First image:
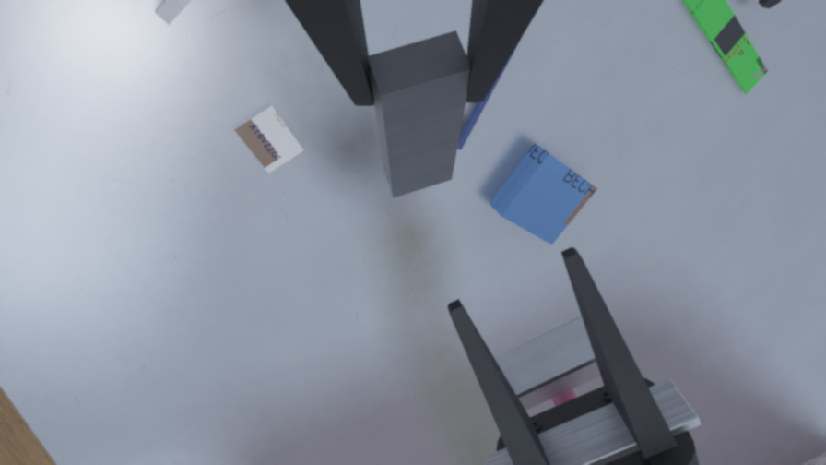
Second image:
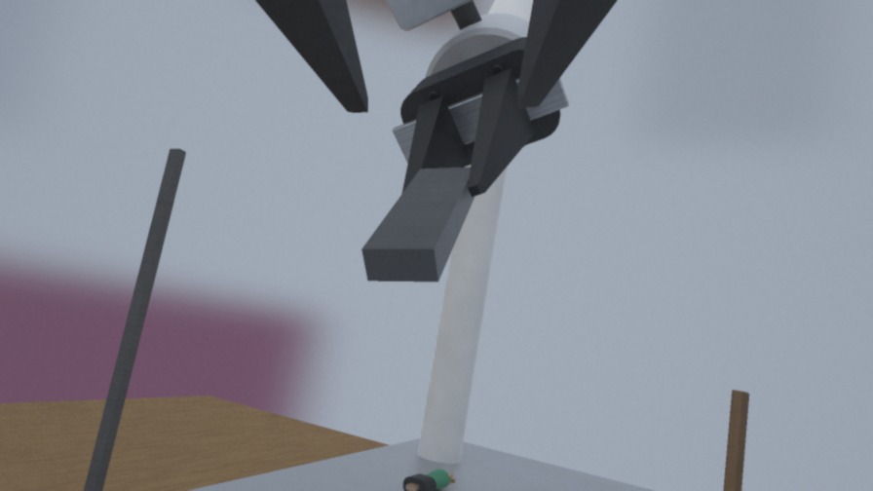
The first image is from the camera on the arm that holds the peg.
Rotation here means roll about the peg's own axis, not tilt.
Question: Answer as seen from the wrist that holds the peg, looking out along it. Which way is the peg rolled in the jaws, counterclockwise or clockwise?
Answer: Counterclockwise
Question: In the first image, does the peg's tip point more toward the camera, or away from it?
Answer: Away
